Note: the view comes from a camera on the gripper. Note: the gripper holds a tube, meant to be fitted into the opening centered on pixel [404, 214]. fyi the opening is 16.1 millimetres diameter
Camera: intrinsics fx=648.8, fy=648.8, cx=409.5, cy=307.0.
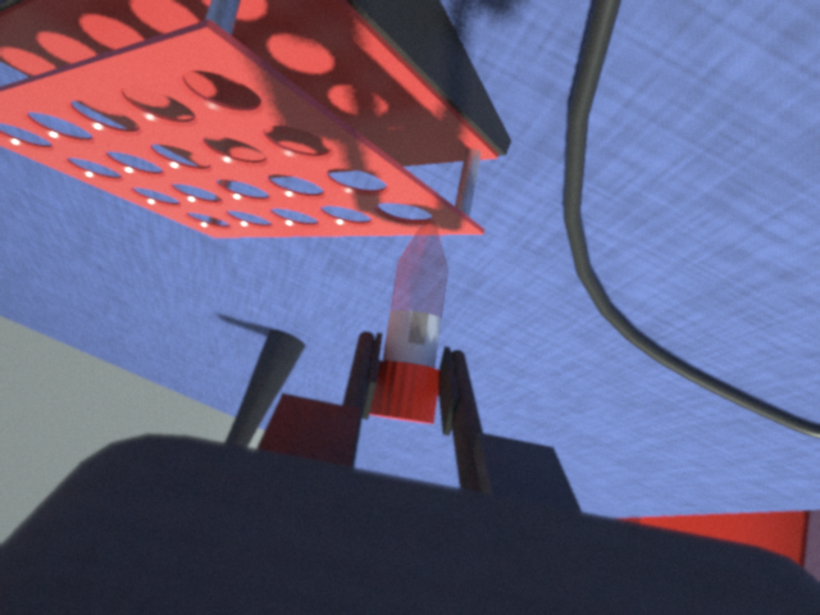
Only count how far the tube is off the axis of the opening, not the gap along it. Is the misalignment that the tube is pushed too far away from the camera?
No

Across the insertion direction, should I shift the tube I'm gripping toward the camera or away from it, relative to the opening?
I should shift it away from the camera.

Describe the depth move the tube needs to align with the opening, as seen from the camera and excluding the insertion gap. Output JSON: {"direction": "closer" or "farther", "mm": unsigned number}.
{"direction": "farther", "mm": 6}

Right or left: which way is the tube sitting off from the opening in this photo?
right

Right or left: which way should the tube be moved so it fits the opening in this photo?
left

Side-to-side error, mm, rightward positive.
8 mm

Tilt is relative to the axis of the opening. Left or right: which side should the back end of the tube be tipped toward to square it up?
Left

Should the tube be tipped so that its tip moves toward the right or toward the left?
Its tip should move toward the right.
